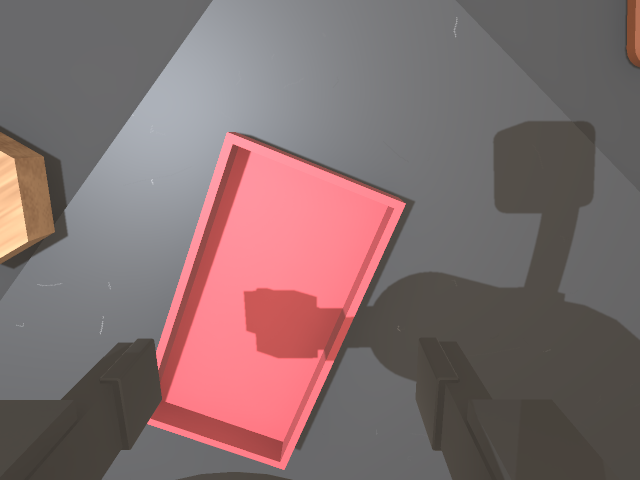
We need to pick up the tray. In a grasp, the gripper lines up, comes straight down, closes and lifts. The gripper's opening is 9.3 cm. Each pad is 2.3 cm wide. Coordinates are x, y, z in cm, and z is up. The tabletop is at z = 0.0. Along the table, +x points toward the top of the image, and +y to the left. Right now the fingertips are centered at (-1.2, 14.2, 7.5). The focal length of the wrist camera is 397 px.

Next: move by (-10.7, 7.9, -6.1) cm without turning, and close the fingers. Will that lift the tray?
No
